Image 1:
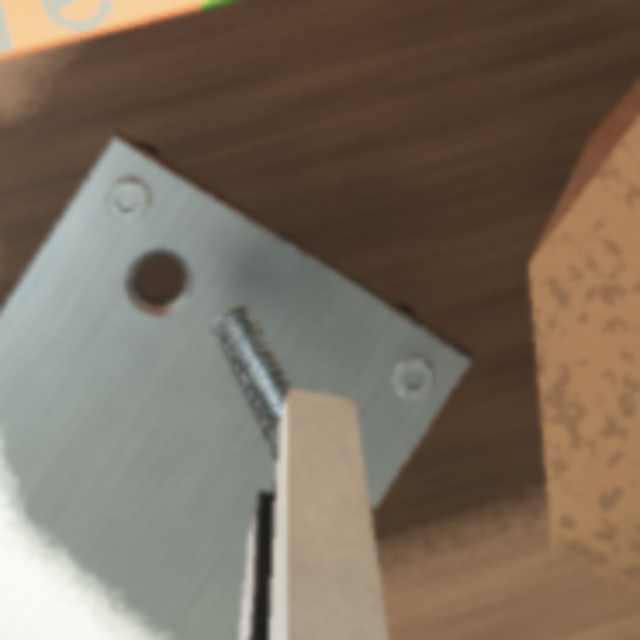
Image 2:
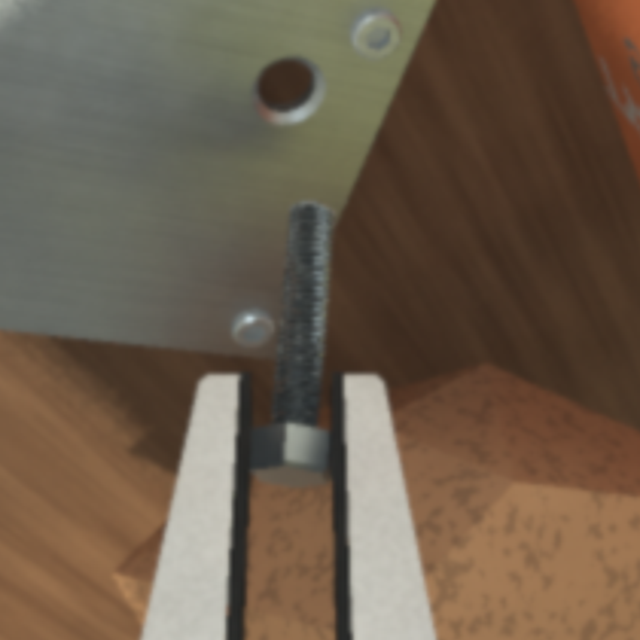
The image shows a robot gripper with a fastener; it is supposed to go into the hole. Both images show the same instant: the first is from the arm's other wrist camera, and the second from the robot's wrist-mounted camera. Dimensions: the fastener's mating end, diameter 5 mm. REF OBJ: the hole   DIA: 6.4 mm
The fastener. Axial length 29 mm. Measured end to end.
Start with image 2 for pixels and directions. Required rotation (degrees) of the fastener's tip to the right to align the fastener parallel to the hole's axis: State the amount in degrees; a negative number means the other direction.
-24
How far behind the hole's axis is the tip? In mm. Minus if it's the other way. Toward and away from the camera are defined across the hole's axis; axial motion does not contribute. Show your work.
Image 2: tip at [312, 211], hole at [288, 90]
Image 1: tip at [233, 322], hole at [159, 282]
Let g be the gap along the axis, d the offset away from image 2's camera, and s the offset to the right in image 2
s ≈ -2.5 mm
In image 2 it looks 12.4 mm out along the axis: 0.55 g + 0.83 d + 0.01 s = 12.4
In image 1 it looks 9.1 mm across the axis (right is positive): 0.95 d - 0.3 s = 9.1
Solving: g = 9.3 mm, d = 8.8 mm
Answer: 8.8
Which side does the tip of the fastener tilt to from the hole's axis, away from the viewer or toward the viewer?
toward
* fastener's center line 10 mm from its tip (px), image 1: [264, 384]
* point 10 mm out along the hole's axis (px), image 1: [153, 312]
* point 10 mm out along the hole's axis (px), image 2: [310, 142]
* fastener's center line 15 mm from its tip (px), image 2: [301, 341]
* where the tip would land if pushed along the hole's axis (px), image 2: [292, 161]
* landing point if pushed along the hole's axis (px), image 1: [234, 294]
